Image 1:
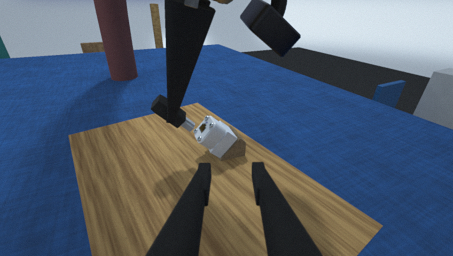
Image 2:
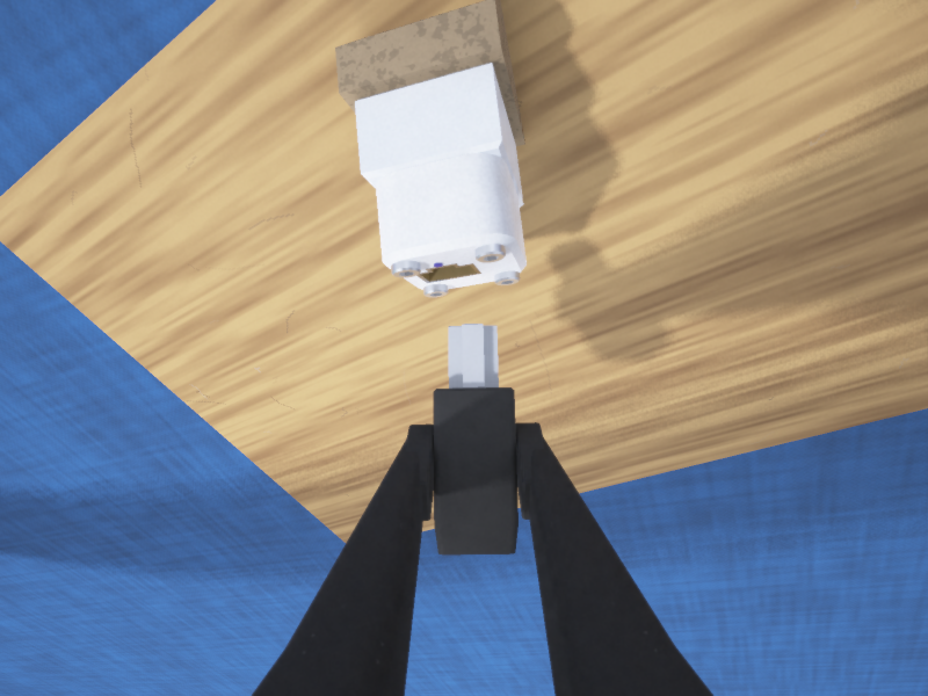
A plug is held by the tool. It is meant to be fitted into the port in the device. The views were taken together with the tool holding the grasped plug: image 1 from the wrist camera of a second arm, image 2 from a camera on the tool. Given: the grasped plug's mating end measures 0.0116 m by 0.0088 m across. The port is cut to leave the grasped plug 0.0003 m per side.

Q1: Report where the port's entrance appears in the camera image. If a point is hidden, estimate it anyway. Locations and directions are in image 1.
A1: (202, 128)
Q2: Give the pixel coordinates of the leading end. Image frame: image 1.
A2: (192, 127)
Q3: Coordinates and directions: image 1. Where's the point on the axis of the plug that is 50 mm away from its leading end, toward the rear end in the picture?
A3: (155, 101)
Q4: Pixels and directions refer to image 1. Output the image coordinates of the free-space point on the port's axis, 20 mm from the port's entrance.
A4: (189, 119)
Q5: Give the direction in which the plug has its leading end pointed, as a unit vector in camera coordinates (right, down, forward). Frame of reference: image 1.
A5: [0.68, 0.54, 0.50]
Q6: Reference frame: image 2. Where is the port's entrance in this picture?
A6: (448, 273)
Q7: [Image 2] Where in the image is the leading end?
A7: (472, 327)
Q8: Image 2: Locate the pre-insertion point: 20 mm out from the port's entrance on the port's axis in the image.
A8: (457, 357)
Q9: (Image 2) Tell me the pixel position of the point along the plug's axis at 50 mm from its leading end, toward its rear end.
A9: (476, 543)
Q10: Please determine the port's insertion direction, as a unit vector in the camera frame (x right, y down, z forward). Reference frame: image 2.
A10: [-0.11, -0.98, 0.14]
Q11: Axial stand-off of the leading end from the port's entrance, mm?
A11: 12.8 mm
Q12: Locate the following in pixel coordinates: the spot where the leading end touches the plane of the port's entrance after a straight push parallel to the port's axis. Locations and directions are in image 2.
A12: (466, 277)
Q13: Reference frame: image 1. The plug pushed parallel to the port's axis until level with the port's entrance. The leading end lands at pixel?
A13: (200, 132)
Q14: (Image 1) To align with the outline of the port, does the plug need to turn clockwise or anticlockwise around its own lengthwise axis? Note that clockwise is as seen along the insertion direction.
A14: anticlockwise
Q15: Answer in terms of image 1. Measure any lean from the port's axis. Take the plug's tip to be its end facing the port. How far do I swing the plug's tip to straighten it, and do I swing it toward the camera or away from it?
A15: 4°, away from the camera
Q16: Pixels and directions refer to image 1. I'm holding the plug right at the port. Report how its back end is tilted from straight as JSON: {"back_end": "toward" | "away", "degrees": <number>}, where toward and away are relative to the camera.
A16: {"back_end": "away", "degrees": 4}
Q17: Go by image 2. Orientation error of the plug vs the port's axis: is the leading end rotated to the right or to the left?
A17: right
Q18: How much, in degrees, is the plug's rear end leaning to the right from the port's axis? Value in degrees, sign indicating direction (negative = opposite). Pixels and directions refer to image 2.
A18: -5
